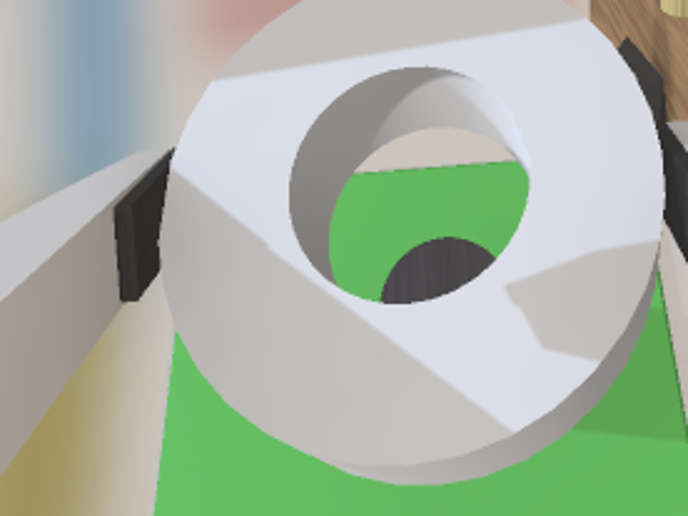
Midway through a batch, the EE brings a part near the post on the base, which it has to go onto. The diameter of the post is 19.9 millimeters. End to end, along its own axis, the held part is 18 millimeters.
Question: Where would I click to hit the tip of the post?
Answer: [446, 303]
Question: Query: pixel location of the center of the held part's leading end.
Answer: [434, 228]
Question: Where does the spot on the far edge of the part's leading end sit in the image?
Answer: [401, 39]
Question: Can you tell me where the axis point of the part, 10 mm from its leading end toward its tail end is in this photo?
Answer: [420, 200]
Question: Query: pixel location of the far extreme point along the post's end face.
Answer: [435, 238]
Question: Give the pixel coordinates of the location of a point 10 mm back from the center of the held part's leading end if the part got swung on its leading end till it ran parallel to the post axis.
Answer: [429, 198]
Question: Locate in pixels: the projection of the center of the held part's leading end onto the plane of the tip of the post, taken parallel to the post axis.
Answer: [446, 297]
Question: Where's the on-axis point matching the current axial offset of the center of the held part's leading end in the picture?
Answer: [434, 235]
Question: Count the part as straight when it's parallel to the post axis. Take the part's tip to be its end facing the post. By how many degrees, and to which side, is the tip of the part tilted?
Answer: 6° to the right
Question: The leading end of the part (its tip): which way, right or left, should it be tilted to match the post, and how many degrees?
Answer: Left, 6°
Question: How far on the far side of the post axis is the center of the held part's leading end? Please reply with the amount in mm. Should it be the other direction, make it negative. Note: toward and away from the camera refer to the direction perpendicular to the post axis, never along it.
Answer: 0.9
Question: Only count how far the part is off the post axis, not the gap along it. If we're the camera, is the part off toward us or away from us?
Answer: away from us
